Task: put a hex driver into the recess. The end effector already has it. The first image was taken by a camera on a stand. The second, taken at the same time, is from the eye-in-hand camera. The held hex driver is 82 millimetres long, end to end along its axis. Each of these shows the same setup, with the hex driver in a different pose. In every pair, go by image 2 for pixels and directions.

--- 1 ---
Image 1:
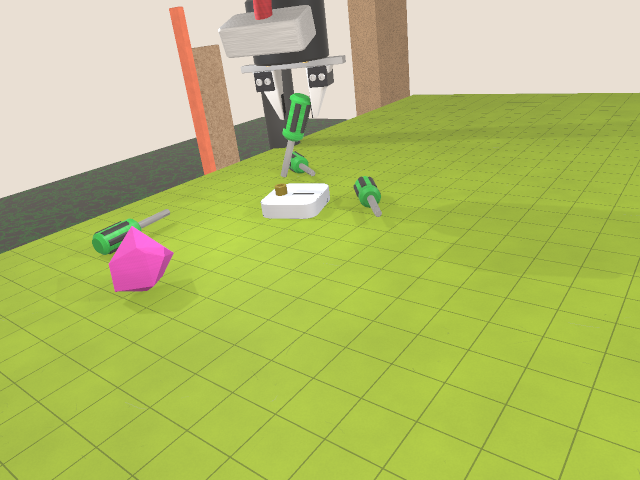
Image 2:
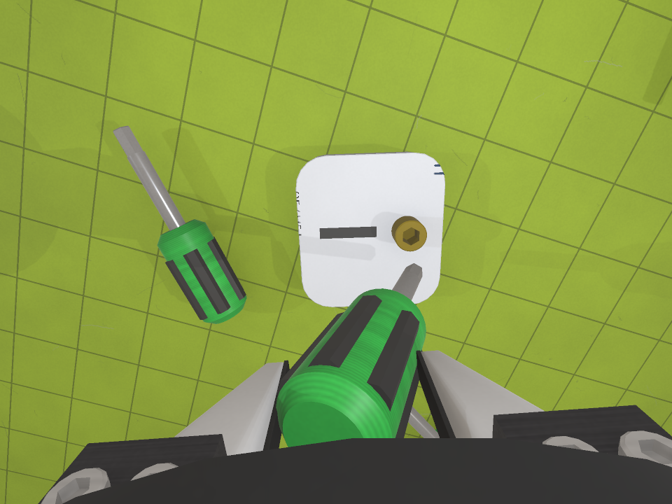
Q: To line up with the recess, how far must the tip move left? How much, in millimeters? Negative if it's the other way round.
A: 1
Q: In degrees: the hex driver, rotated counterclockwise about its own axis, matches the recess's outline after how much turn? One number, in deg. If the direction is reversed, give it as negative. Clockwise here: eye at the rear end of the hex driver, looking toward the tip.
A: -3
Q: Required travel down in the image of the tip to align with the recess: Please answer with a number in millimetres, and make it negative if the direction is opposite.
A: -12
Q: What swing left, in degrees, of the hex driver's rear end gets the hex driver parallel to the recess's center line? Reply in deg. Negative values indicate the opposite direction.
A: -22
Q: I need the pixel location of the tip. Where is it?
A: [414, 271]
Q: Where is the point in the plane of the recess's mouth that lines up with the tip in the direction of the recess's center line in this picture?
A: [411, 266]

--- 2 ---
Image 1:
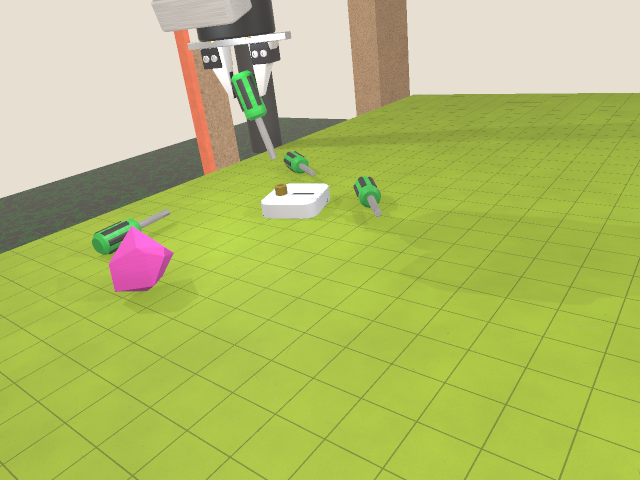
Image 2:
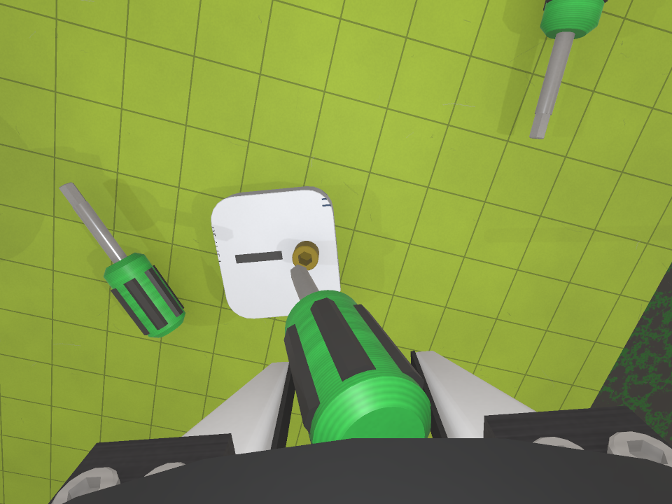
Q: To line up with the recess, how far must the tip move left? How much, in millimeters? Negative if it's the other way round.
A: -1
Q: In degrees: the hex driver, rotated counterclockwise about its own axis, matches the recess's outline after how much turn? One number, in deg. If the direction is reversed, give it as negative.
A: 0
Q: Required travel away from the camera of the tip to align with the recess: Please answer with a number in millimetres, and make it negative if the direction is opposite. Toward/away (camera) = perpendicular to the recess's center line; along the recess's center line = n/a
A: 4
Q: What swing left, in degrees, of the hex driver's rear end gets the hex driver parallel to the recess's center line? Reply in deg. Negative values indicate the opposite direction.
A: 14
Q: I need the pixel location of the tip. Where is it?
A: [298, 272]
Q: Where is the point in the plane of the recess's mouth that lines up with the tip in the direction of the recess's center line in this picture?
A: [304, 250]

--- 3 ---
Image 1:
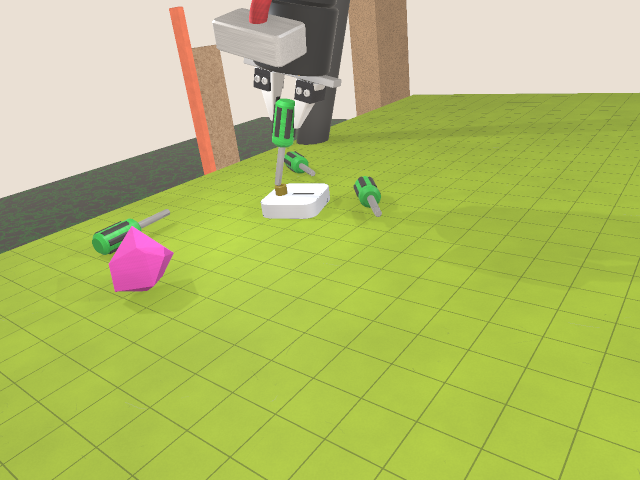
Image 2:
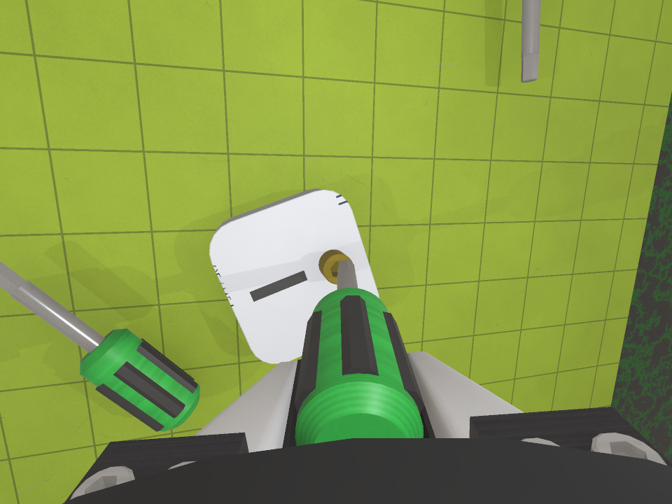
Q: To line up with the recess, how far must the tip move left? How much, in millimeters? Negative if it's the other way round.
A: 2
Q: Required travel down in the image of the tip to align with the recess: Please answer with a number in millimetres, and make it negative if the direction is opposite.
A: 1
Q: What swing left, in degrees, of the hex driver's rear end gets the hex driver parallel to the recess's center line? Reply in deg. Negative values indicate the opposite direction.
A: -15
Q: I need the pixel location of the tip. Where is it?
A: [345, 267]
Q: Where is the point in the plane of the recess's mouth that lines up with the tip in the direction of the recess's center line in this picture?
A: [345, 266]

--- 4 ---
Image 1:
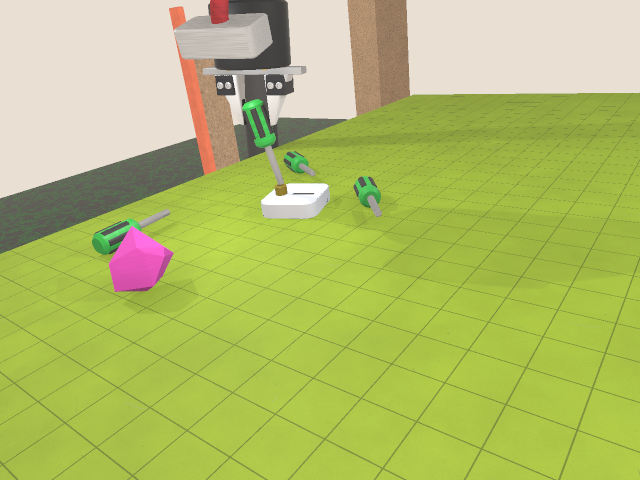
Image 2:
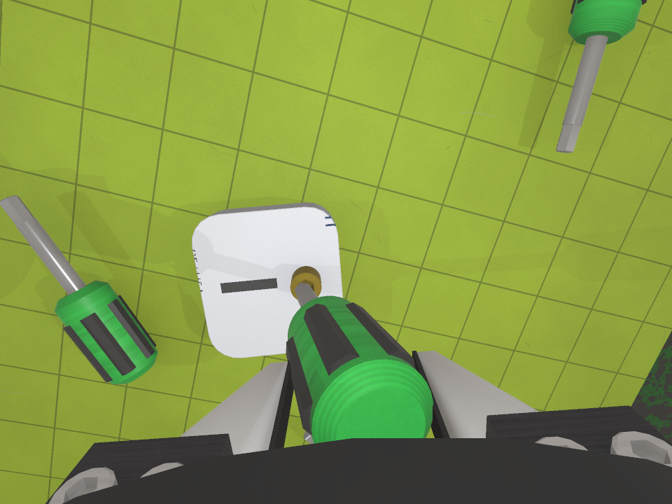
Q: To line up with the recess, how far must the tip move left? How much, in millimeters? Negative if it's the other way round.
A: -1
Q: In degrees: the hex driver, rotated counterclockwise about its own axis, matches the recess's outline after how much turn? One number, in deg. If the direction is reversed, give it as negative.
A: -15
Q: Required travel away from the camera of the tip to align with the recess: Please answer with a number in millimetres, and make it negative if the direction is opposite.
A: 0
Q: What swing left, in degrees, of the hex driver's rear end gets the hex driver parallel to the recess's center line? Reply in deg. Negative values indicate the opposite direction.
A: 9
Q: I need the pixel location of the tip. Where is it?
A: [302, 290]
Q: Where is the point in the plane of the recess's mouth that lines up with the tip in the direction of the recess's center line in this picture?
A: [302, 288]
